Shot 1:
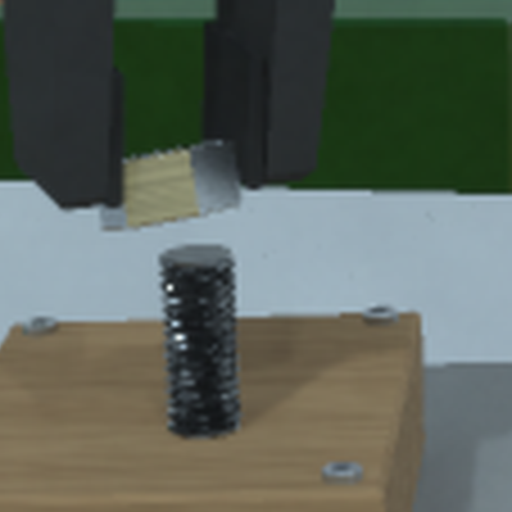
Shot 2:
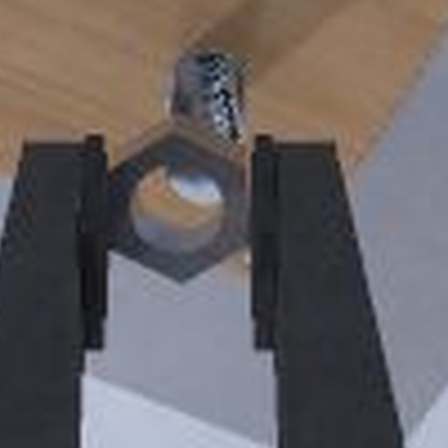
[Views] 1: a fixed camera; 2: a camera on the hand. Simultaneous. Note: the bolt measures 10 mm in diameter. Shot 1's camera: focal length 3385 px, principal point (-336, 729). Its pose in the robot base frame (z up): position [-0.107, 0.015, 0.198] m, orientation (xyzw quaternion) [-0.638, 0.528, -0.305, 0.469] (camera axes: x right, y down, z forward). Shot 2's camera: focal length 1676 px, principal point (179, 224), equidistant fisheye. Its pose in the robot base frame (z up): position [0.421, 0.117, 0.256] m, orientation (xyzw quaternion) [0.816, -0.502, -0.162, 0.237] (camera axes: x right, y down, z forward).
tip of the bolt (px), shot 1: (196, 253)
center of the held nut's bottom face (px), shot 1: (172, 218)
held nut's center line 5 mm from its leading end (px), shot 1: (165, 180)
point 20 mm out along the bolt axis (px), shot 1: (188, 101)
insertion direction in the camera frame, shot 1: [0.11, 0.92, 0.37]
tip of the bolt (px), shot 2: (205, 172)
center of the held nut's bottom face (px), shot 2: (182, 185)
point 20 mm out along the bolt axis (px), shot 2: (202, 266)
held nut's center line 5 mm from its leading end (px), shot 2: (179, 199)
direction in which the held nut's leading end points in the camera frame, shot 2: [0.08, -0.34, 0.94]
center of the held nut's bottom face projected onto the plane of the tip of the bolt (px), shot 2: (183, 164)
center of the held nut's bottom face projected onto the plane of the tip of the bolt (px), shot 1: (174, 254)
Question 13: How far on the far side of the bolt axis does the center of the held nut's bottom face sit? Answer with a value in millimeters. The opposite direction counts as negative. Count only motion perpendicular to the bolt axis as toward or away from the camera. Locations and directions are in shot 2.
-1
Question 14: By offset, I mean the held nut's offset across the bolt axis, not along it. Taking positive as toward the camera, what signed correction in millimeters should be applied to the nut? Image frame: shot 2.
-1 mm
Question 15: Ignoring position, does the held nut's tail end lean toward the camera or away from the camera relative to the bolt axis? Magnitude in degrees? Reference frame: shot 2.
13.0 degrees toward
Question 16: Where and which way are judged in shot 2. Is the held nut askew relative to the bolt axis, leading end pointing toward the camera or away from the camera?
away
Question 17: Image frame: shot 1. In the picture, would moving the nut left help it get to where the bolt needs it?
No
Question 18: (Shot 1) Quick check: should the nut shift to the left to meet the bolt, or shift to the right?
It should shift to the right.
